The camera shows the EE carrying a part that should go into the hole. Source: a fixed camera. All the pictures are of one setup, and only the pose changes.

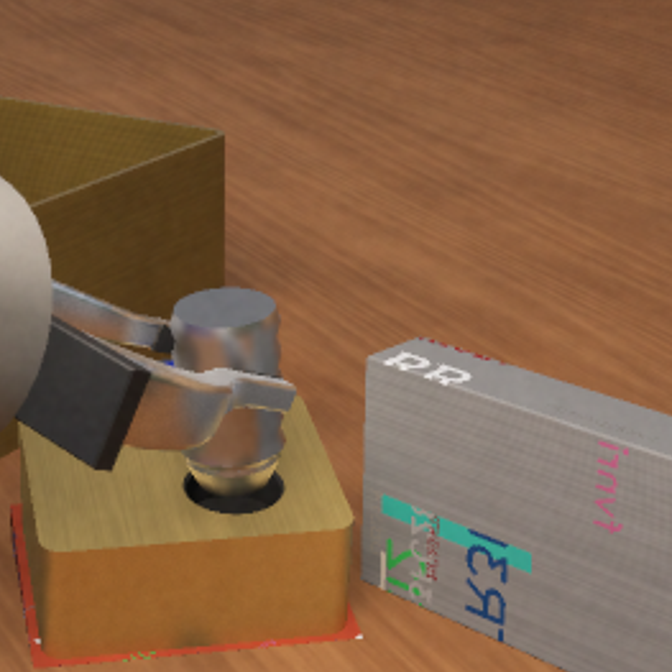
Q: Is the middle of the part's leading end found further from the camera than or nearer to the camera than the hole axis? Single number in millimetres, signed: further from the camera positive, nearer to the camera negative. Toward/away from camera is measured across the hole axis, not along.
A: 0.0
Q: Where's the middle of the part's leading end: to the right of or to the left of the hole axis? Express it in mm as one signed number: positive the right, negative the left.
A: -0.1
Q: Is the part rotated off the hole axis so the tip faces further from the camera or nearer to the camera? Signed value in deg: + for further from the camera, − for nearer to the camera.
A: -4
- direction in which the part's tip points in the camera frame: [0.05, 0.93, 0.36]

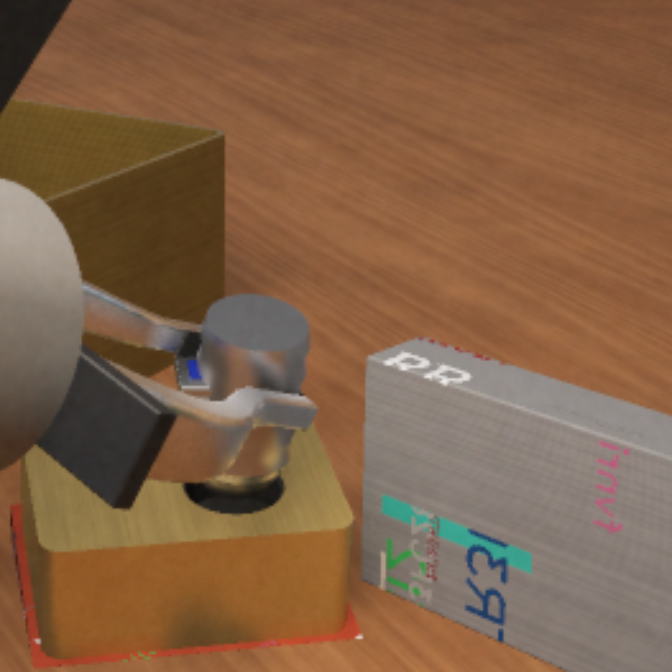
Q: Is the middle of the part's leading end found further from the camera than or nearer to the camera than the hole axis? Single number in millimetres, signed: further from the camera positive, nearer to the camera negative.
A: 1.9
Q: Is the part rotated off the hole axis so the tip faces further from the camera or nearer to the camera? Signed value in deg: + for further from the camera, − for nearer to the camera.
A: 5
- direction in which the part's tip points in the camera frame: [-0.12, 0.85, 0.51]

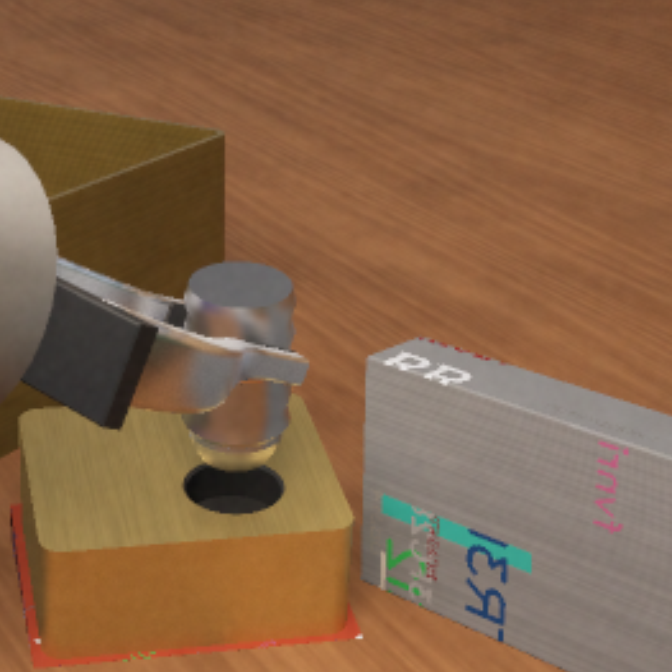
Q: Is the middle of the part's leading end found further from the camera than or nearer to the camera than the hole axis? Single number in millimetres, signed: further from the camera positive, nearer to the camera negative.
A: 0.0
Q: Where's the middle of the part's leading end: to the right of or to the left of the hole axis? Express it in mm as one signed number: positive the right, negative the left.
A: 0.0
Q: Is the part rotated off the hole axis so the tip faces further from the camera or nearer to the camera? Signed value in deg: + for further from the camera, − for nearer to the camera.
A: 0
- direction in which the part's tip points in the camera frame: [-0.03, 0.90, 0.43]

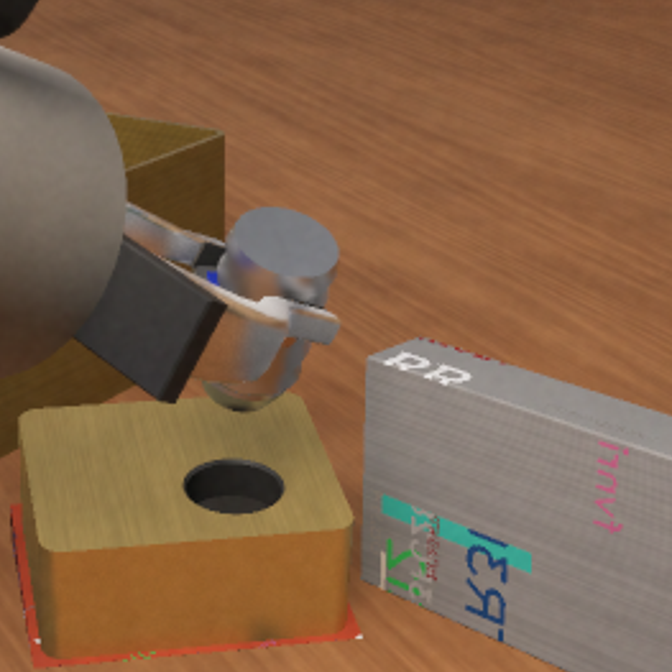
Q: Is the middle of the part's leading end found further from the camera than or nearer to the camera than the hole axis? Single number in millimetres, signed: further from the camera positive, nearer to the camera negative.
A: 0.0
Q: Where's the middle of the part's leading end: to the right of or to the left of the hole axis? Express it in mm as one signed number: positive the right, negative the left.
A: 0.0
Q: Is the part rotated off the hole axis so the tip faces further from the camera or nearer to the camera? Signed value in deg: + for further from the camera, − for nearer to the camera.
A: 13
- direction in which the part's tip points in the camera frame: [-0.24, 0.75, 0.61]

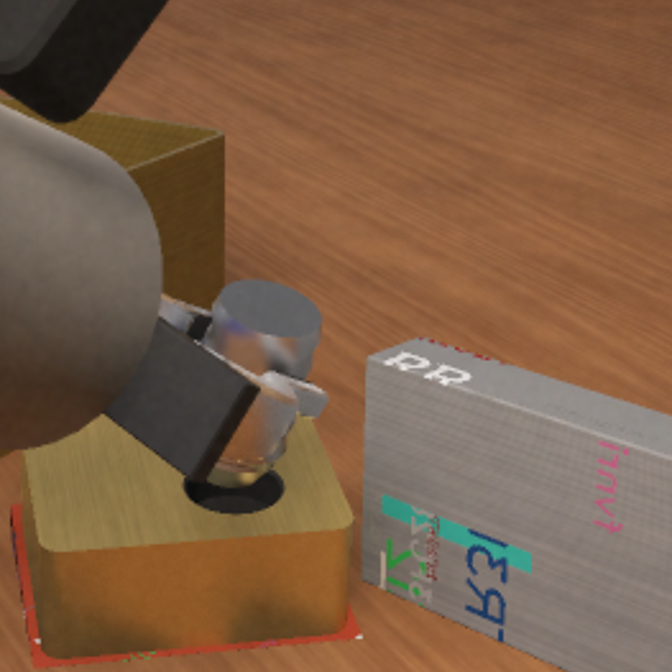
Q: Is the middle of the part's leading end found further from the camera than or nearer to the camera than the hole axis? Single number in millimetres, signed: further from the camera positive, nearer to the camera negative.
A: -3.9
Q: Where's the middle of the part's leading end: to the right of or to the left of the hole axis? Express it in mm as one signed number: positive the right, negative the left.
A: -2.5
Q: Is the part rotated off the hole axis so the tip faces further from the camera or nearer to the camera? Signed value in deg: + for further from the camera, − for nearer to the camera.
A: 3
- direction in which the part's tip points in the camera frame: [-0.23, 0.85, 0.48]

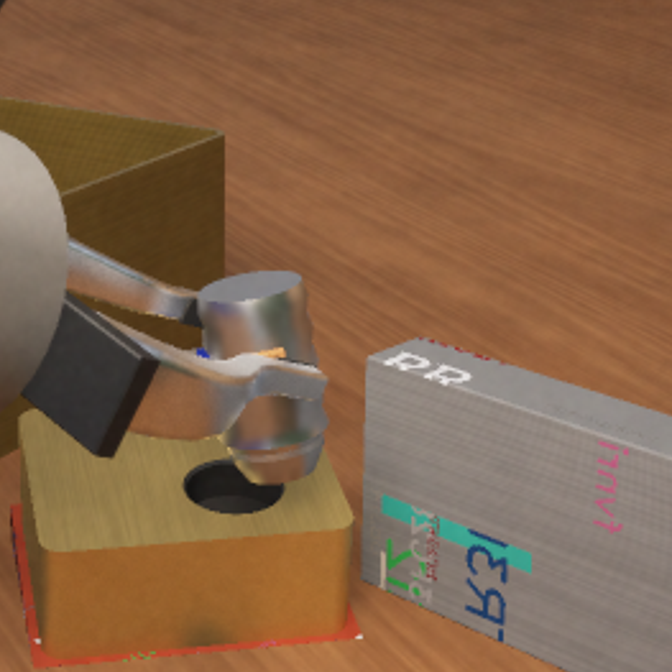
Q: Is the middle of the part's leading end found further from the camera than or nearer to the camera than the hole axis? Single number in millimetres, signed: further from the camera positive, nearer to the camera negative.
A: -11.2
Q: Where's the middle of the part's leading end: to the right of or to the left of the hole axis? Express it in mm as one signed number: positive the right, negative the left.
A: 11.4
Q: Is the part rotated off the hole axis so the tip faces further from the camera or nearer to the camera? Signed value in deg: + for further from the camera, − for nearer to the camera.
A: -11
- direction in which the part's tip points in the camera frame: [0.16, 0.96, 0.24]

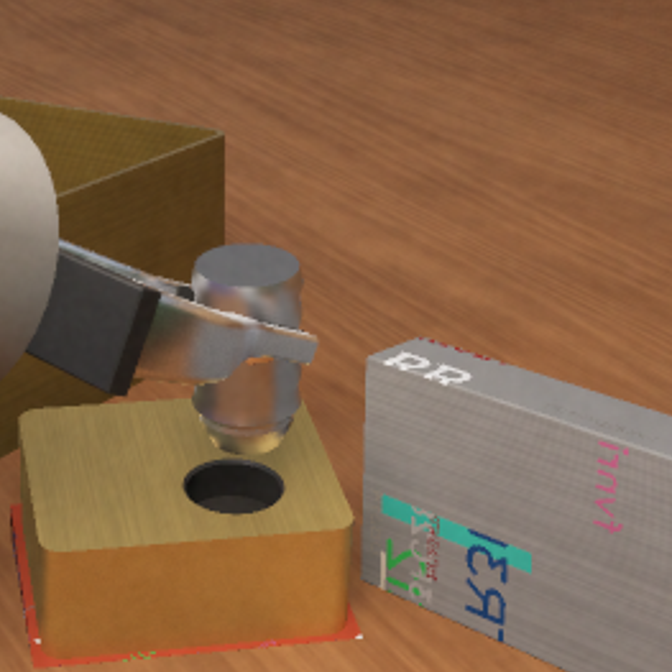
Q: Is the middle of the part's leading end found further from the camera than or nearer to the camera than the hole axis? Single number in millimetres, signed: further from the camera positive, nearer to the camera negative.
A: -0.3
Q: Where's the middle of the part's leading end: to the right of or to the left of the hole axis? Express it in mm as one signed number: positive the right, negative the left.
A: 2.7
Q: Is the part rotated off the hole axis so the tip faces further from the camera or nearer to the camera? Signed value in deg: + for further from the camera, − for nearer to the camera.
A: -1
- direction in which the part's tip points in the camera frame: [0.00, 0.91, 0.41]

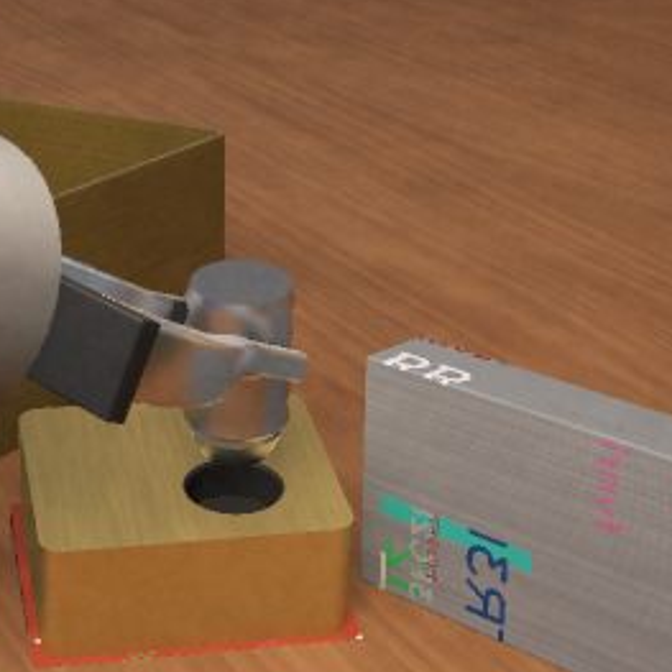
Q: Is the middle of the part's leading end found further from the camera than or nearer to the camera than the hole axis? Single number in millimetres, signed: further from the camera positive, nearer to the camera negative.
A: 6.7
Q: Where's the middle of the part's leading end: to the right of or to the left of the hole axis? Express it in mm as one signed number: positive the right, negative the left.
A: 0.1
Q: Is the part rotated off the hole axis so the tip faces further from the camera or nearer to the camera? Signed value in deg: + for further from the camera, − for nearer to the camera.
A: 0
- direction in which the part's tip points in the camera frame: [-0.03, 0.90, 0.43]
